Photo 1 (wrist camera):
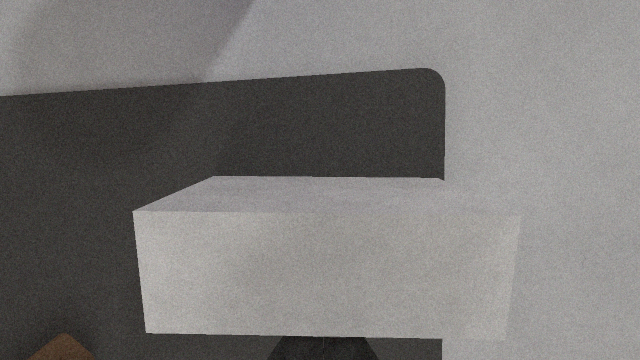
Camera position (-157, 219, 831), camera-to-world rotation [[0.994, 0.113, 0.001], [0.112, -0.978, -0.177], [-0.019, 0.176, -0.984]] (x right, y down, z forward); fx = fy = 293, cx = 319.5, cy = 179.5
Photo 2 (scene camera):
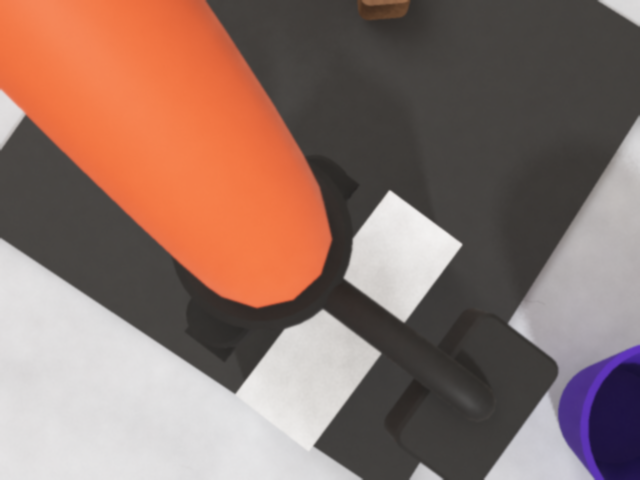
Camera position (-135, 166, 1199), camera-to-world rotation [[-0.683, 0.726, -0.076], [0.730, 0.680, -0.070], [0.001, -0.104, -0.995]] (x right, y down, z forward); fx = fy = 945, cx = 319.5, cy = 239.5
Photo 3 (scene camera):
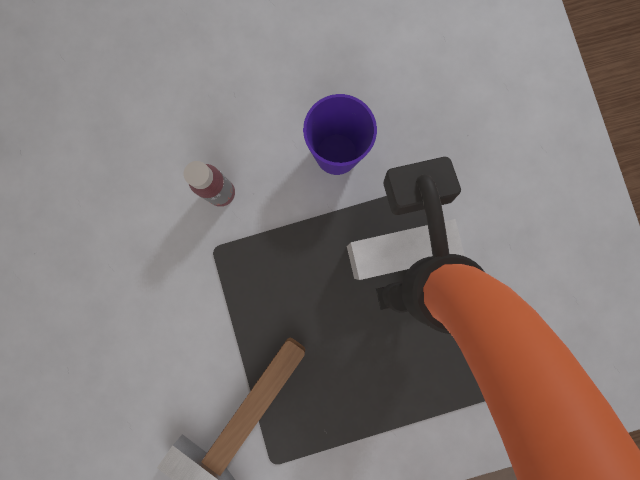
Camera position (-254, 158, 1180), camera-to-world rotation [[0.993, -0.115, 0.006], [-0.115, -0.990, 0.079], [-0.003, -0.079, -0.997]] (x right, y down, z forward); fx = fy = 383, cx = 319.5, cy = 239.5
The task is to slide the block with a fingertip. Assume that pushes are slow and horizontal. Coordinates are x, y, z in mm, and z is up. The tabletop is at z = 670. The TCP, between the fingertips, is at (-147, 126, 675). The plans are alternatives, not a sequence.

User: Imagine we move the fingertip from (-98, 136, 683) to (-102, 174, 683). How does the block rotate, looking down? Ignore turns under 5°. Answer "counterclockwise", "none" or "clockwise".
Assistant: counterclockwise

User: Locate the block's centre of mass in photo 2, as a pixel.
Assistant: (347, 320)

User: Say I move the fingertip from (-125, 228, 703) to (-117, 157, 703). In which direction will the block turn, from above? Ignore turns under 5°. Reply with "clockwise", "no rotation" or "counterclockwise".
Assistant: clockwise

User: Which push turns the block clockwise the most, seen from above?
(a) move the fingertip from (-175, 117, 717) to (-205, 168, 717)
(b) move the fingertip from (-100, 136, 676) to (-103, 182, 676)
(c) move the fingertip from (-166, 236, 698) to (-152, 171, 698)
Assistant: (a)

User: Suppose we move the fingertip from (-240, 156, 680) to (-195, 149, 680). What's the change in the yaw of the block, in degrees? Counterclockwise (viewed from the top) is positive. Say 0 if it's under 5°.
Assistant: 9

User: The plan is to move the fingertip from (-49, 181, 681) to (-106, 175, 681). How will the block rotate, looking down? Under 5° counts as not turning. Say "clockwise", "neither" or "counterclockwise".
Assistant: neither

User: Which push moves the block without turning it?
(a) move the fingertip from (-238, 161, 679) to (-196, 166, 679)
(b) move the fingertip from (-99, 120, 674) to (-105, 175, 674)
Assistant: (a)
